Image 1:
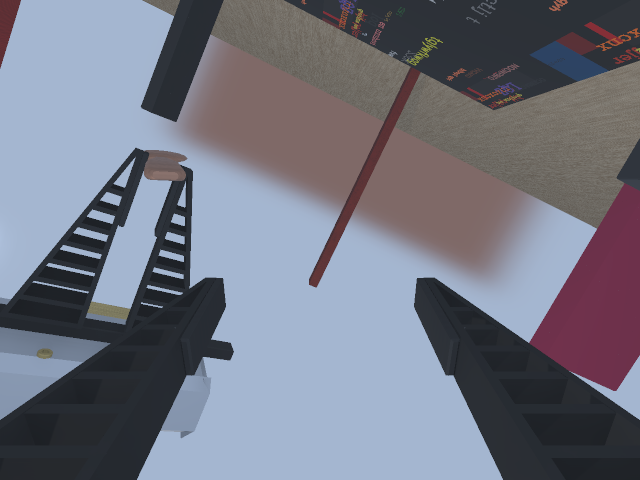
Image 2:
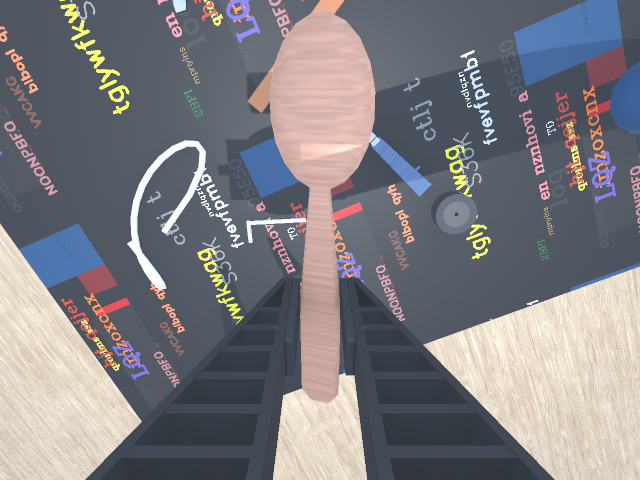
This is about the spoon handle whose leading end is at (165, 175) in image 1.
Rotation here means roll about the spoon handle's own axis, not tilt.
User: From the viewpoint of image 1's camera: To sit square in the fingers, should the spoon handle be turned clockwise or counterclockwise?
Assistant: clockwise

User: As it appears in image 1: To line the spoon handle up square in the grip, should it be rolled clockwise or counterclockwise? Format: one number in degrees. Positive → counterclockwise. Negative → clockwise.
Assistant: -19

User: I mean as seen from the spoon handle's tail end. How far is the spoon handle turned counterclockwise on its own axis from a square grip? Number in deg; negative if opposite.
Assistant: -19

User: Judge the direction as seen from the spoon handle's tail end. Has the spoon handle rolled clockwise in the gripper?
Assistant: yes
